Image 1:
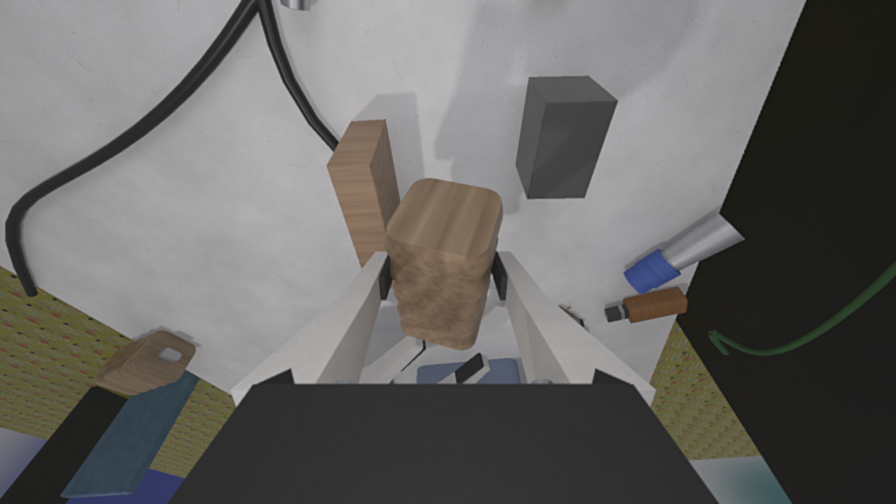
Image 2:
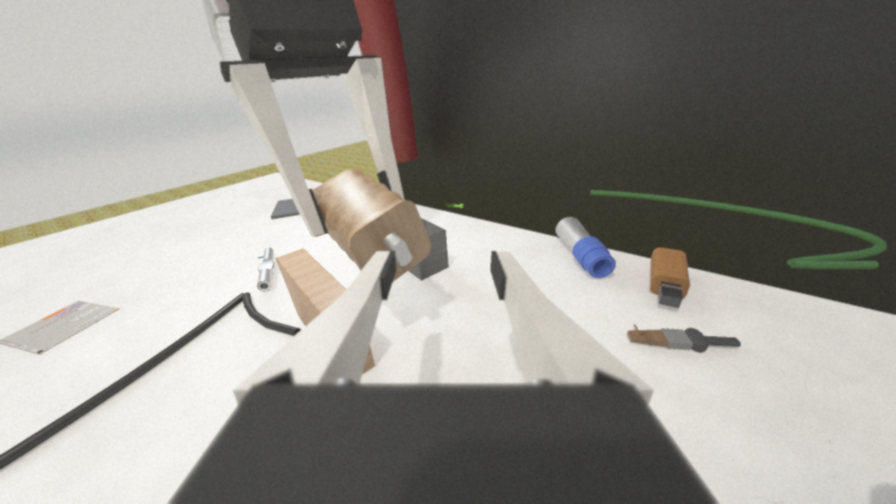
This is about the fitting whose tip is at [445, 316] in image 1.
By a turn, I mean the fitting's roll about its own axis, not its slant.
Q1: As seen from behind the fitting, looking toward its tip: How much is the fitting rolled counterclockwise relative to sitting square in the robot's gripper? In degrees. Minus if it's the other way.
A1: -17

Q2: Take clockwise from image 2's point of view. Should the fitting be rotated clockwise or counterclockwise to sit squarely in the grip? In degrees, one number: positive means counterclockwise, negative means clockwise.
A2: -17
